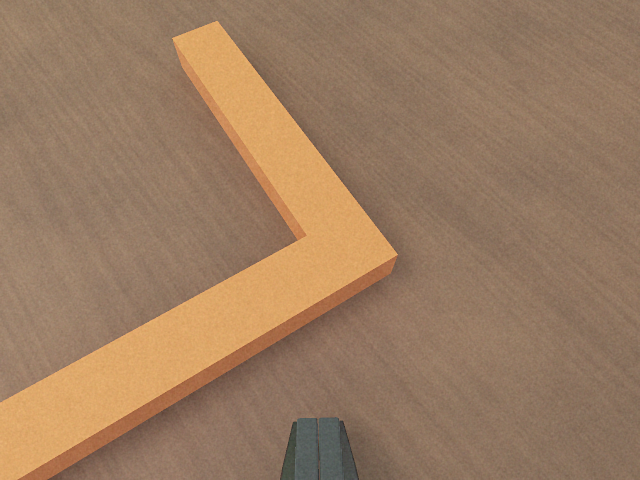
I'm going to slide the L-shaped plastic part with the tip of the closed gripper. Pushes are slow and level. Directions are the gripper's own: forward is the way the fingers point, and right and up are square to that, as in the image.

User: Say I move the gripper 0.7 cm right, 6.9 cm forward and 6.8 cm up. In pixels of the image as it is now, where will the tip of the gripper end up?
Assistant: (331, 166)

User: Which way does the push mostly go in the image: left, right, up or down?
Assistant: up

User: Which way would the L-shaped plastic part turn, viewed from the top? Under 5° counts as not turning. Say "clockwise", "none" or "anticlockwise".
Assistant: anticlockwise
